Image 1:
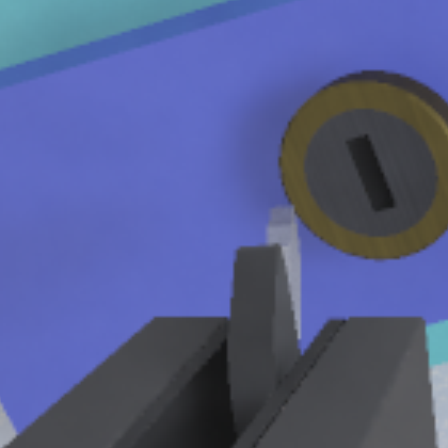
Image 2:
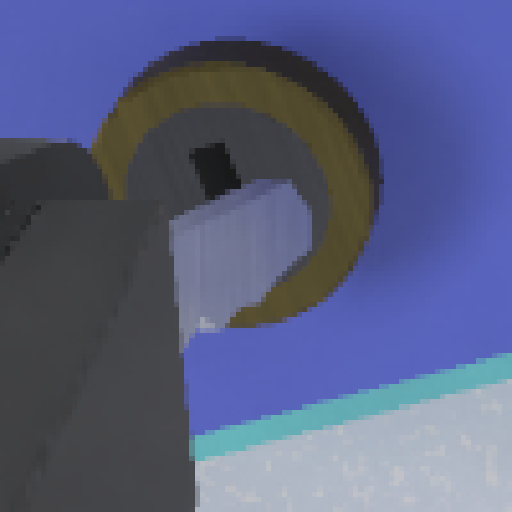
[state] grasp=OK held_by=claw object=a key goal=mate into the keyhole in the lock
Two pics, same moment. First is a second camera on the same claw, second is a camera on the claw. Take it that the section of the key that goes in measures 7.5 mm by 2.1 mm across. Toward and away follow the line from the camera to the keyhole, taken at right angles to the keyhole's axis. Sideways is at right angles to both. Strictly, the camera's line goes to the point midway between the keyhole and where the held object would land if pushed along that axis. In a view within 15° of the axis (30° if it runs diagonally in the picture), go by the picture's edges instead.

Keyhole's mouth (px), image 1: (371, 173)
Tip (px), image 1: (284, 216)
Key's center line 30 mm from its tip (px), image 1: (278, 378)
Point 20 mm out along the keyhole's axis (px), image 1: (314, 235)
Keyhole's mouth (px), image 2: (227, 200)
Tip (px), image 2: (297, 229)
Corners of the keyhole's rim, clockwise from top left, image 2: (188, 151), (224, 141), (266, 248), (231, 257)
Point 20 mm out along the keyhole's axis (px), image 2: (160, 328)
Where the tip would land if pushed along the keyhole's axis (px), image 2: (321, 175)
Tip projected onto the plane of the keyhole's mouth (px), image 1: (311, 189)
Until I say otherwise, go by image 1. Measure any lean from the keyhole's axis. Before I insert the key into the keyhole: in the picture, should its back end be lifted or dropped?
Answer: Lifted
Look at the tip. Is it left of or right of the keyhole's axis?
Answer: Left
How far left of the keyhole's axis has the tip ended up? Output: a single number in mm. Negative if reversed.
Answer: 6.3
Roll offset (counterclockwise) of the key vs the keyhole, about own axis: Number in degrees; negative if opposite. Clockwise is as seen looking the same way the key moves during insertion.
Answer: -16
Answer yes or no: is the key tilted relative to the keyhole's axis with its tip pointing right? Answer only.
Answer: No
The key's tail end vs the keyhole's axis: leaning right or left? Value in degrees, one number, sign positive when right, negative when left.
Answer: 15
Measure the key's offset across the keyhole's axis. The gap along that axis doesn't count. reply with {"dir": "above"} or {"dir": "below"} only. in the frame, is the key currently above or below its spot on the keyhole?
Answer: {"dir": "below"}
